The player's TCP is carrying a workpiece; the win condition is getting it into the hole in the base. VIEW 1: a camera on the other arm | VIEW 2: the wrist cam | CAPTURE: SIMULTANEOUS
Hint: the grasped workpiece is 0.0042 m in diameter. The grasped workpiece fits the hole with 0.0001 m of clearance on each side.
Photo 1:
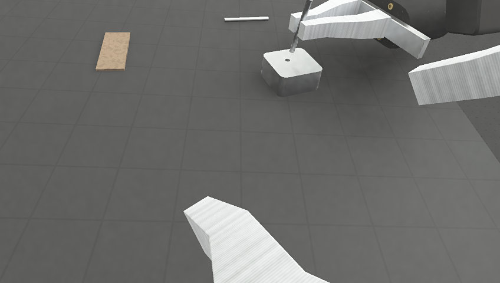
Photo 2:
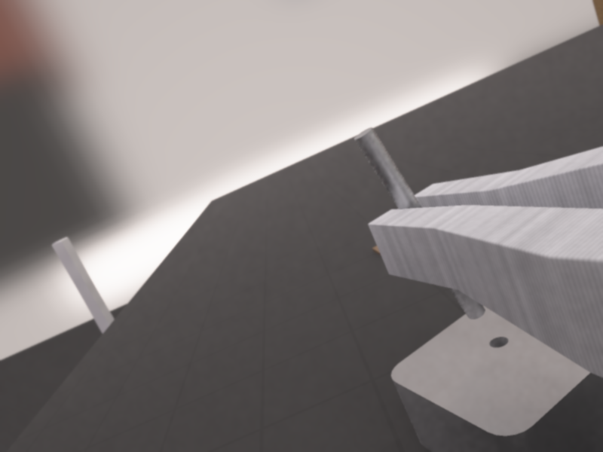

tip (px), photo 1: x=291, y=51
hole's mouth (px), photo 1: x=287, y=60
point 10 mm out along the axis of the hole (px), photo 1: x=289, y=49
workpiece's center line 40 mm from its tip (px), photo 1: x=306, y=10
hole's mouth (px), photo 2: x=498, y=342
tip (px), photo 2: x=476, y=312
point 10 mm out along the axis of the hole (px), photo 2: x=485, y=306
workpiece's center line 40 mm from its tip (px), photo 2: x=387, y=171
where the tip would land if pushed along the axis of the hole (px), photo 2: x=490, y=350
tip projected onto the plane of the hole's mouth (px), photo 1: x=289, y=62
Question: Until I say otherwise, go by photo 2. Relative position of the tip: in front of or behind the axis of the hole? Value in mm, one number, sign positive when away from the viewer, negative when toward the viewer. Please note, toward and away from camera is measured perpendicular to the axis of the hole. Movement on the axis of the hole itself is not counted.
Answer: -2.4
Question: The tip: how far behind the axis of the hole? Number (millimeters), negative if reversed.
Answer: -2.4
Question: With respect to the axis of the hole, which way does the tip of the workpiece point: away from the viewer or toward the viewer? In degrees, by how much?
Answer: away, 8°
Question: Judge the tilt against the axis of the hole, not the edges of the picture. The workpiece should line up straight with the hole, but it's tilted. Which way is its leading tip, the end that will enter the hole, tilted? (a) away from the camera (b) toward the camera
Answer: a
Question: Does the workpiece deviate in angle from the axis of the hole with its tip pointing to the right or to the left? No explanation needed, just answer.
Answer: right
